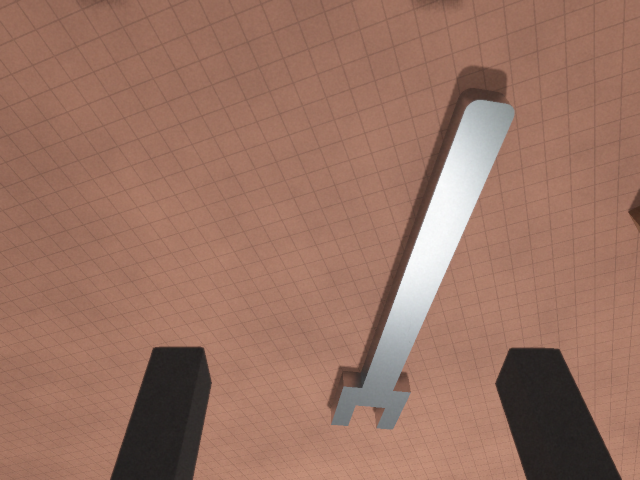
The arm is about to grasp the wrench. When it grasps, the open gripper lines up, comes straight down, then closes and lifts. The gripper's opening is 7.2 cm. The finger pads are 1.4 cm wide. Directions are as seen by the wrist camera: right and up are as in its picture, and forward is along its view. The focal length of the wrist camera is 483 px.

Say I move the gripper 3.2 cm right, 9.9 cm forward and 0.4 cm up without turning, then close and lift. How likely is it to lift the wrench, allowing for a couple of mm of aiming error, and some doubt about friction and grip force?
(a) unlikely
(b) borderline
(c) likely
c

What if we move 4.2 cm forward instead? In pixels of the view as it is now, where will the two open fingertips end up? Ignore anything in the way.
(238, 329) and (453, 330)

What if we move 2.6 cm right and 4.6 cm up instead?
(313, 175) and (603, 177)

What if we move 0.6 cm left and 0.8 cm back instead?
(174, 369) and (485, 370)
